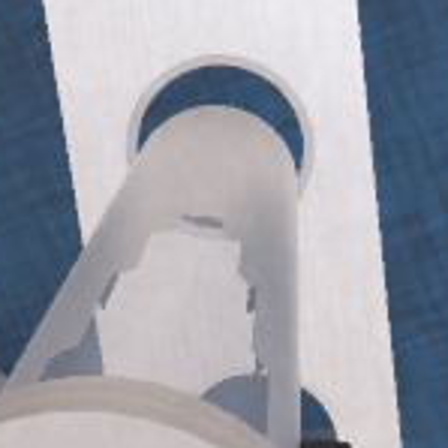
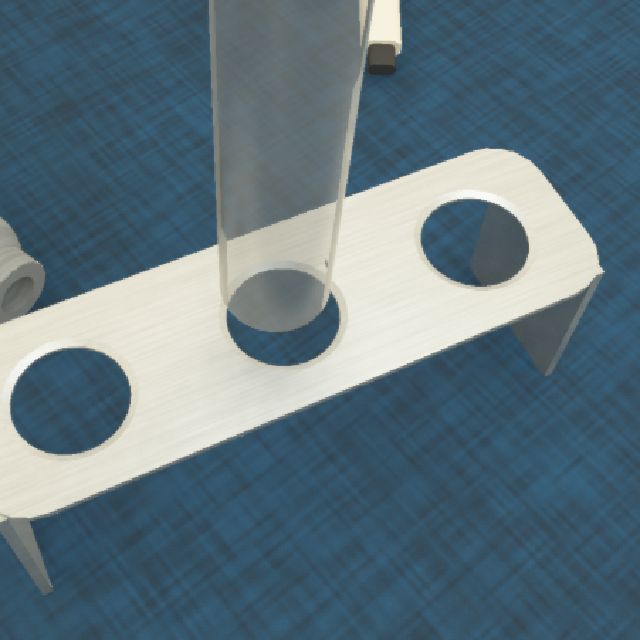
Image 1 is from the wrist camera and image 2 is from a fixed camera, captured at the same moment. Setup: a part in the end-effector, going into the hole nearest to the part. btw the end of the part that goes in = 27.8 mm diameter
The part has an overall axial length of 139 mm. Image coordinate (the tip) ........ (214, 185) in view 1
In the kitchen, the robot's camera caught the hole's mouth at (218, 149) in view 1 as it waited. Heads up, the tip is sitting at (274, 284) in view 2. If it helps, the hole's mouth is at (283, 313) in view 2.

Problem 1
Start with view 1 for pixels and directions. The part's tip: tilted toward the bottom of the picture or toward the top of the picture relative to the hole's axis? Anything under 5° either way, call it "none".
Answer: none
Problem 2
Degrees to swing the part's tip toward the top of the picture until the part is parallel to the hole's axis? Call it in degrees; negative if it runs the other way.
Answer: 0.5
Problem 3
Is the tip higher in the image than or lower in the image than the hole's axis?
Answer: Lower
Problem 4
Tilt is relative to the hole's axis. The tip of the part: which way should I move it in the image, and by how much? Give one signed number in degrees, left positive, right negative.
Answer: -2.6°
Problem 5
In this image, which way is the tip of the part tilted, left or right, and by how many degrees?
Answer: Left, 2.6 degrees
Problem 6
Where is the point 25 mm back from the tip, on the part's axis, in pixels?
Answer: (205, 221)
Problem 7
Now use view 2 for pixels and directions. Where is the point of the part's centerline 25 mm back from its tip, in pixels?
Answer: (278, 229)
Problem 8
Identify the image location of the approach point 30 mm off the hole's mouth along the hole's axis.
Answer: (285, 249)
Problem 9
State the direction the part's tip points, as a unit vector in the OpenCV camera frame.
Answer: [-0.04, 0.49, 0.87]
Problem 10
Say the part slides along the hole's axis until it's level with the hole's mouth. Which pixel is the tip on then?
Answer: (274, 319)
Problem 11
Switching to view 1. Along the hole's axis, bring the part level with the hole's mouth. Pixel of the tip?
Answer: (224, 164)
